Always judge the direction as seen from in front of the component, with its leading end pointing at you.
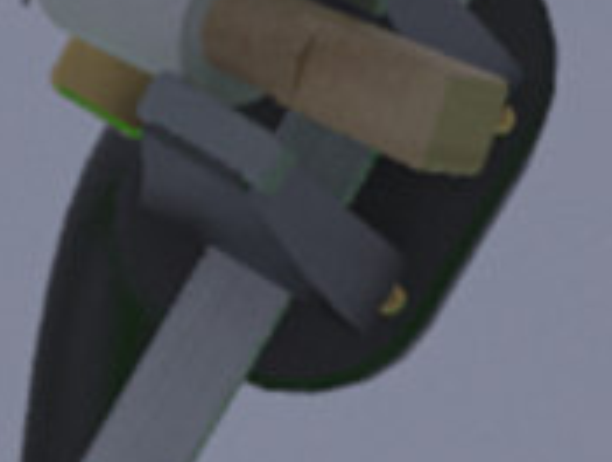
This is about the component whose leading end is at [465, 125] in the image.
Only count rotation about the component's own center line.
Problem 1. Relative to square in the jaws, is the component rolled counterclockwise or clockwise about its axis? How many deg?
Counterclockwise, 19°
